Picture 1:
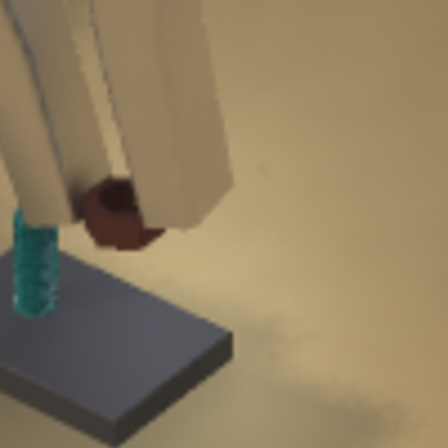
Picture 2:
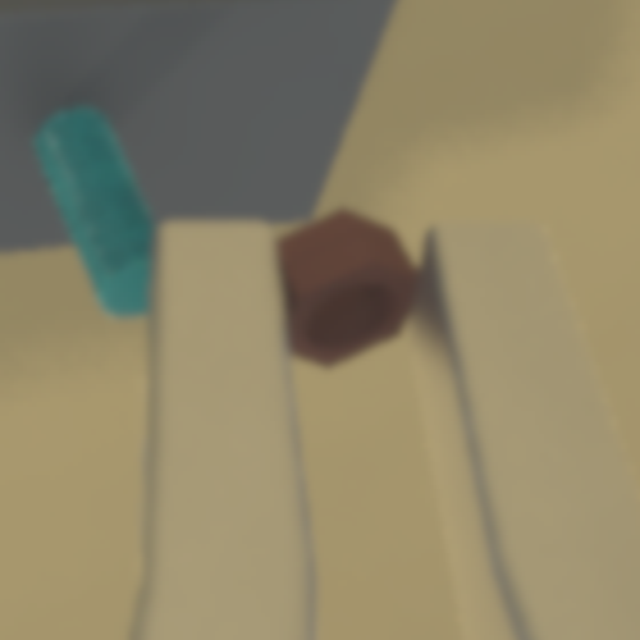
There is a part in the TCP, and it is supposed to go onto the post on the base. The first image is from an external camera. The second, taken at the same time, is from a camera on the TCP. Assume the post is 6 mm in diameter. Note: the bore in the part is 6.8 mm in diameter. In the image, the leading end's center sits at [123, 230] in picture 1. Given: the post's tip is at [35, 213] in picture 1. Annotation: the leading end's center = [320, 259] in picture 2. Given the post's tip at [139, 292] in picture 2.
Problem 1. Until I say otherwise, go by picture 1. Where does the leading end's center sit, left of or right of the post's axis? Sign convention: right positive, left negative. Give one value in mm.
11.7
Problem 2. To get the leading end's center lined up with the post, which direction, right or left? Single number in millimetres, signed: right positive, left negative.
-11.7
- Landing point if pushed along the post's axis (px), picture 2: [313, 245]
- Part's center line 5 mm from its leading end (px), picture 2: [350, 315]
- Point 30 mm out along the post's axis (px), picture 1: [36, 20]
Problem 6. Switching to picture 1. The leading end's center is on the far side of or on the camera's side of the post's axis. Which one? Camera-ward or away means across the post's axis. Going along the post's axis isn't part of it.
Camera's side
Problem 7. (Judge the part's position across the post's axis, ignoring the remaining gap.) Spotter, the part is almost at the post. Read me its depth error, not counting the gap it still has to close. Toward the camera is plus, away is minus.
+5.6 mm
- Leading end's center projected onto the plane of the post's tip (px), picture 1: [123, 238]
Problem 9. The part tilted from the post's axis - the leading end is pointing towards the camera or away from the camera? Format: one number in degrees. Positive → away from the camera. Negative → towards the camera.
0
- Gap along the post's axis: 1.3 mm
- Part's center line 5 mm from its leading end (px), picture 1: [124, 198]
